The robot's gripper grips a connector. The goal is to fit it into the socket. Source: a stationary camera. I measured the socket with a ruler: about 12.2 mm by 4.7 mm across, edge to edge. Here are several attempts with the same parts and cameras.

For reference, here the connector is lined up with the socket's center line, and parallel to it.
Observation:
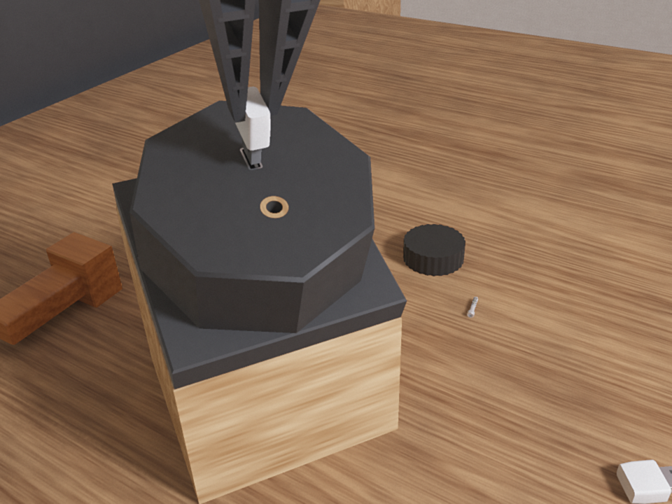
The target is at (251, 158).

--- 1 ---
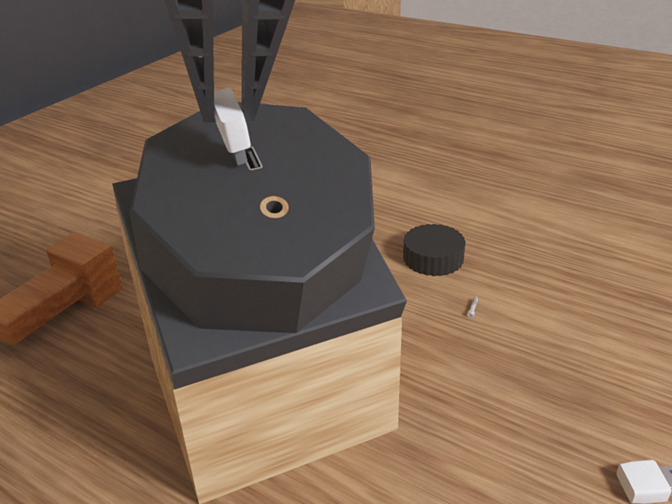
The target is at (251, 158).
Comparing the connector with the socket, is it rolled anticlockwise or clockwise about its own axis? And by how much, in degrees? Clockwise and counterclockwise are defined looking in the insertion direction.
clockwise, 1°

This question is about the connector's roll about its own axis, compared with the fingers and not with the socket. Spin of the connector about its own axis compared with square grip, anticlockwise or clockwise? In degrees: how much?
anticlockwise, 13°

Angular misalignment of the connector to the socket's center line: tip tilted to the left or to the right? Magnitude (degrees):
right, 9°
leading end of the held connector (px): (238, 154)
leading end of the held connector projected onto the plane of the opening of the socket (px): (238, 160)
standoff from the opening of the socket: 4 mm

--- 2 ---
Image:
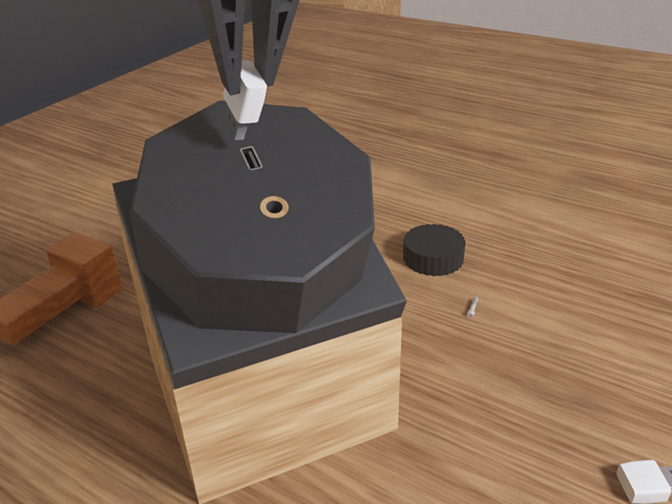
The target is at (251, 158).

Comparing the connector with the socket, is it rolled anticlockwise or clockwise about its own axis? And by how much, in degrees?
anticlockwise, 3°

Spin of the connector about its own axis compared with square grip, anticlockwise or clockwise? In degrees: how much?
clockwise, 1°

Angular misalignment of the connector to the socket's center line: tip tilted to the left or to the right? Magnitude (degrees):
left, 12°
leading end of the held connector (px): (233, 130)
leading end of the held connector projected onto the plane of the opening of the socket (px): (233, 146)
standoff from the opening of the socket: 9 mm

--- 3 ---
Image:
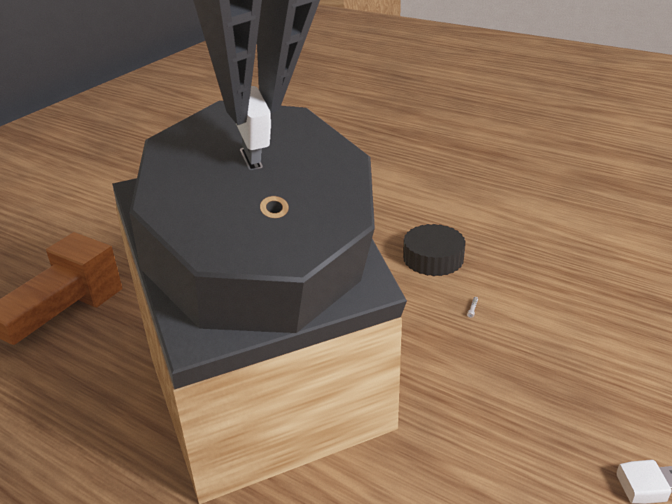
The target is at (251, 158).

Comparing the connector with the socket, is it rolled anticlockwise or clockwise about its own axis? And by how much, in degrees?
0°

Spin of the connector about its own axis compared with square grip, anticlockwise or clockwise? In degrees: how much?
clockwise, 12°

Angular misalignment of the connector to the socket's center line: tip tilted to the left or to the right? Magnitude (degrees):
0°
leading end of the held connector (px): (251, 153)
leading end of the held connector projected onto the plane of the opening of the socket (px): (251, 158)
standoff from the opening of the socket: 3 mm
